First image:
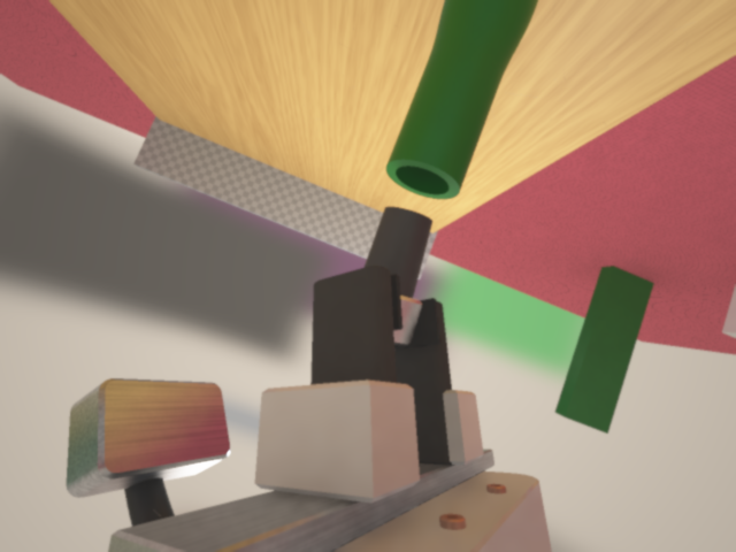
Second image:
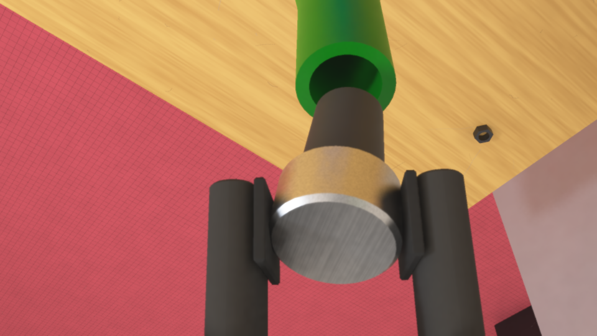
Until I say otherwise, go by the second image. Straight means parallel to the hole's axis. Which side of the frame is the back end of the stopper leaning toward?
Left
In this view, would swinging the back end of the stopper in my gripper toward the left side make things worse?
Yes
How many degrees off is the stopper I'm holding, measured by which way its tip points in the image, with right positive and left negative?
7°
